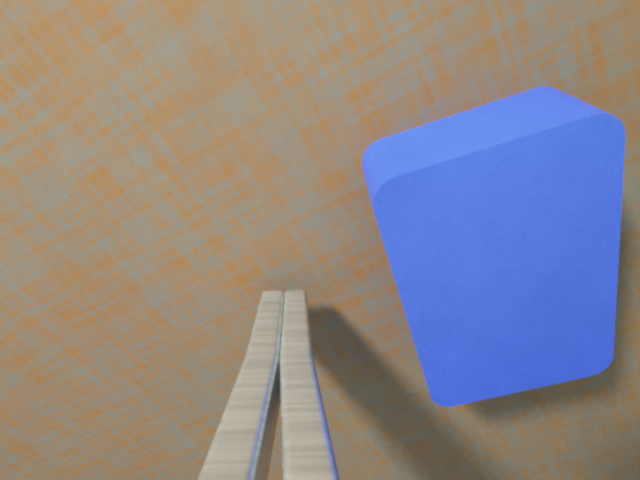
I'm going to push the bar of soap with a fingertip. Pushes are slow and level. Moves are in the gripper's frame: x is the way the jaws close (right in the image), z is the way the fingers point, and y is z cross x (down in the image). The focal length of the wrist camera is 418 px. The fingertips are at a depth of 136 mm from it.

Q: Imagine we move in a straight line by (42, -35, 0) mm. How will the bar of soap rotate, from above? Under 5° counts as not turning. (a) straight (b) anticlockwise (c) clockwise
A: c
